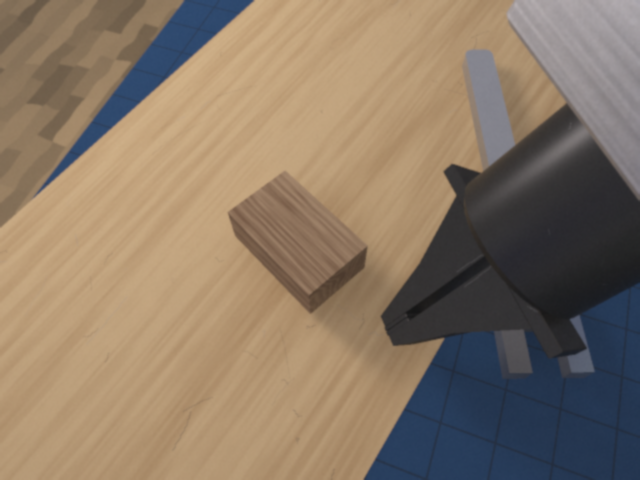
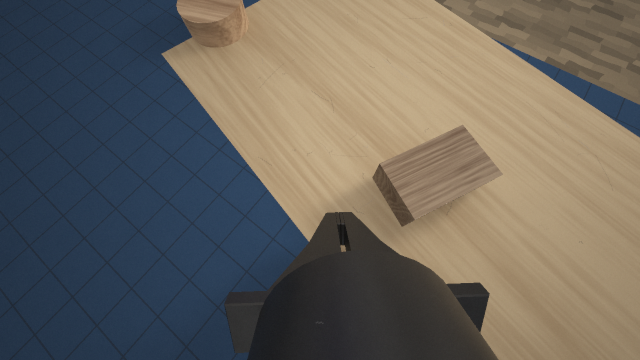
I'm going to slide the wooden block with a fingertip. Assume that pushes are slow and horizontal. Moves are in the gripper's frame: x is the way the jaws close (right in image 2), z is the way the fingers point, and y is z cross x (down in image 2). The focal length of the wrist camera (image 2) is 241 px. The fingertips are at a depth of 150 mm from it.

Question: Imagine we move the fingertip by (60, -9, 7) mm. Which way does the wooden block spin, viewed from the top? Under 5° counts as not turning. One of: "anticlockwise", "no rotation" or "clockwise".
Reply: anticlockwise
